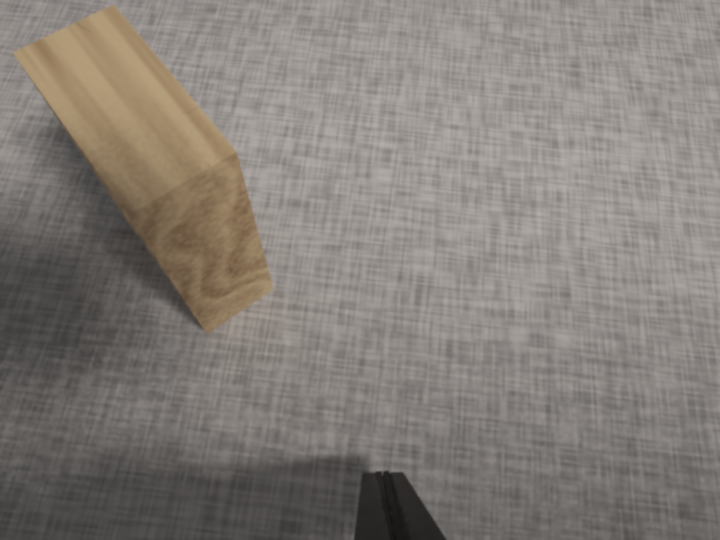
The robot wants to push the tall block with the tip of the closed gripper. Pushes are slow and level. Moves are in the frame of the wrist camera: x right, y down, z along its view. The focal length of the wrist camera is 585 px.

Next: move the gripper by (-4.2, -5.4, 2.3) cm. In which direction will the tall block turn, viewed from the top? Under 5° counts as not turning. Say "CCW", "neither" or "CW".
neither
